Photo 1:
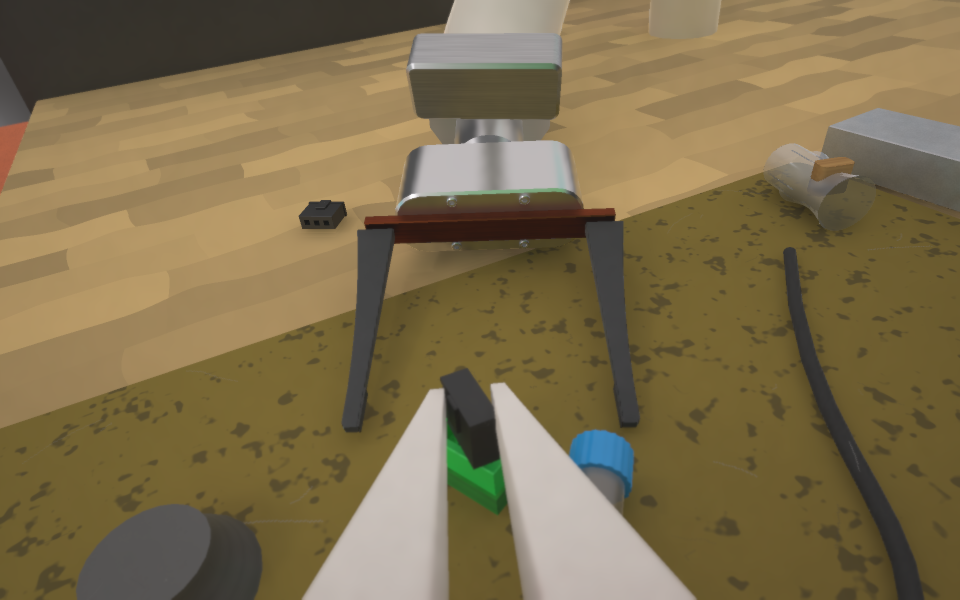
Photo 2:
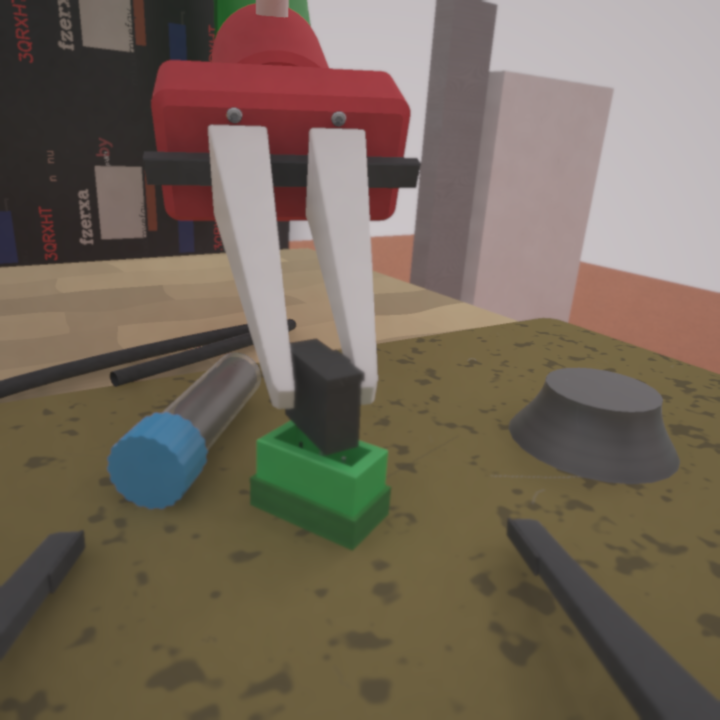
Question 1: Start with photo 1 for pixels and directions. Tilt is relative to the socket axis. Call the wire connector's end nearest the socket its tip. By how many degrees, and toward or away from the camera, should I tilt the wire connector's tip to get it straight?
2 degrees, away from the camera.

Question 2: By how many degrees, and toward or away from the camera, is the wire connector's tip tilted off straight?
2 degrees, toward the camera.

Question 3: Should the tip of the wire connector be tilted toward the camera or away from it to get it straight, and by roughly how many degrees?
Away from the camera, 2°

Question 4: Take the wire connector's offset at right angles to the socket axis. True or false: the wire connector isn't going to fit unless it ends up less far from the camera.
False

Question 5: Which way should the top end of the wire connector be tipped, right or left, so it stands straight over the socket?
It should be tipped left.

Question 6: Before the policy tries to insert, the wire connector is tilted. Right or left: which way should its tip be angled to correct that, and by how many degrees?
Right, 2 degrees

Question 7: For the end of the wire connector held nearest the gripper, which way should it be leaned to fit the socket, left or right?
left

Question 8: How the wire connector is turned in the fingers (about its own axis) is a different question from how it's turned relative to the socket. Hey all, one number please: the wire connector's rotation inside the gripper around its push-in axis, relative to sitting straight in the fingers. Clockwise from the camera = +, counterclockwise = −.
-20°

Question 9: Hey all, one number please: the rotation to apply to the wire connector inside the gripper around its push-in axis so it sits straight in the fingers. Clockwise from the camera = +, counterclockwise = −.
20°

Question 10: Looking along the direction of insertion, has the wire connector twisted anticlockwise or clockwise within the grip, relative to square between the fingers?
anticlockwise

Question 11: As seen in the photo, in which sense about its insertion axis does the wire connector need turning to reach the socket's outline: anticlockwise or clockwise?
anticlockwise

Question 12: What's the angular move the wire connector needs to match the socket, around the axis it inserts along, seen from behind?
28 degrees counterclockwise
